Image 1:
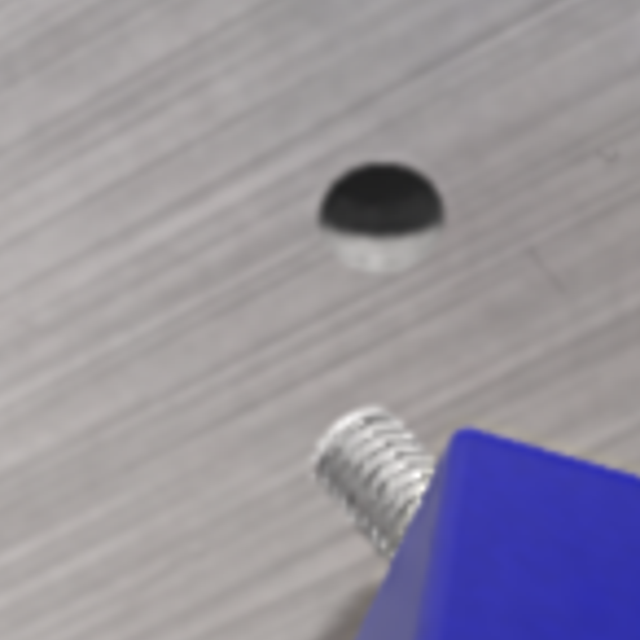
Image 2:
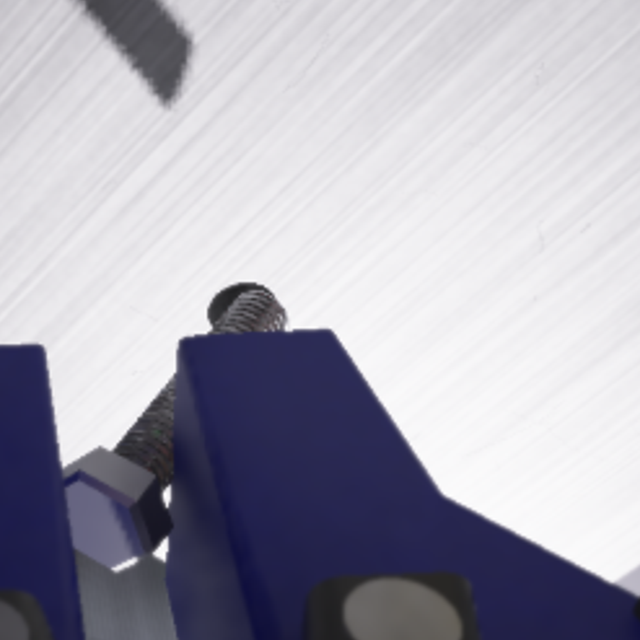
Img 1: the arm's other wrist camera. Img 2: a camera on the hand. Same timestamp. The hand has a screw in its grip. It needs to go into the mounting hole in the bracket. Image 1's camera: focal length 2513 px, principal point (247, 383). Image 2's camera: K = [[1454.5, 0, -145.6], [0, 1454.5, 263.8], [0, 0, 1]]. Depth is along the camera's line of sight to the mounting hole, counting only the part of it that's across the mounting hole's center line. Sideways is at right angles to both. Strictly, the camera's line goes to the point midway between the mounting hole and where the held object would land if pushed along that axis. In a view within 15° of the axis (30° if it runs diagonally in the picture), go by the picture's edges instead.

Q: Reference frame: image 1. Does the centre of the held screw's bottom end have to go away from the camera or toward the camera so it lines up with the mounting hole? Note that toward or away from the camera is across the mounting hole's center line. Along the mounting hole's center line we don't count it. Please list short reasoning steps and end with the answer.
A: Image 1: tip at (352, 445), mounting hole at (381, 217)
Image 2: tip at (261, 314), mounting hole at (242, 310)
Let g be the gap along the axis, d the offset away from image 1's camera, and s the offset to the right in image 1
s ≈ -1.6 mm
In image 1 it looks 8.7 mm out along the axis: 0.49 g + 0.87 d + 0.01 s = 8.7
In image 2 it looks 0.6 mm out along the axis: 0.63 g - 0.77 d + 0.06 s = 0.6
Solving: g = 7.9 mm, d = 5.6 mm
Final answer: Toward
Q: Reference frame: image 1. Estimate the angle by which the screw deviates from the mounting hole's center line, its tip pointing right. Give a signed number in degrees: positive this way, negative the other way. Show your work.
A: Tip at (352, 445)
10 mm back along its center line: (504, 617)
If it were straight, that would be at (358, 605)
The difference has a component of 147.6 px right
At about 28.01 px/mm, that's 147.6 / 28.01 = 5.3 mm
Its back end leans asin(5.3 / 10) = 32° that way, so its tip points left
Final answer: -32
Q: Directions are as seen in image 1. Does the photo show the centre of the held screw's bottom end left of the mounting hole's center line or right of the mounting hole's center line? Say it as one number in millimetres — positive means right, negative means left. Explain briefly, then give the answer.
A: Tip at (352, 445), mounting hole at (381, 217)
Gap along the axis ≈ 7.9 mm
Pushed straight in, it lands at (348, 337)
Its miss has a component of 38.6 px left
Scale that way ≈ 24.62 px/mm
Offset = 38.6 / 24.62 = 1.6 mm
Final answer: -1.6
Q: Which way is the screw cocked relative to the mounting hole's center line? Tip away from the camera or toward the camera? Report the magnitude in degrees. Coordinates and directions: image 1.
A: Toward, 15°
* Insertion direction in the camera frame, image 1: [0.02, -0.54, 0.84]
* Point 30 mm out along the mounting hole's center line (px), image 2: (346, 630)
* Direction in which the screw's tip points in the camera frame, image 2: [0.59, -0.50, 0.64]
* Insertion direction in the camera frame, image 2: [0.02, -0.58, 0.81]
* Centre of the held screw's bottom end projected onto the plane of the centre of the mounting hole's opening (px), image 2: (238, 246)
